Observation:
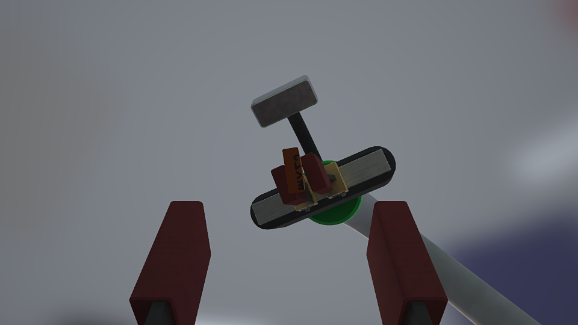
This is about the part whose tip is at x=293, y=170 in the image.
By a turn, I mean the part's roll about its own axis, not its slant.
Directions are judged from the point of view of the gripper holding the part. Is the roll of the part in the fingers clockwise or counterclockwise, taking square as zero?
Counterclockwise
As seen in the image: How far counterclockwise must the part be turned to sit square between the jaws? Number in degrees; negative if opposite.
15
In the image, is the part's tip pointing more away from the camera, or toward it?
Toward
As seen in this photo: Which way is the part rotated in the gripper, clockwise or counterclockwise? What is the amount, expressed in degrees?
15 deg clockwise
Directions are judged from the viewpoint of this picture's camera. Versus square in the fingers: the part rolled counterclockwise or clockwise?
Clockwise
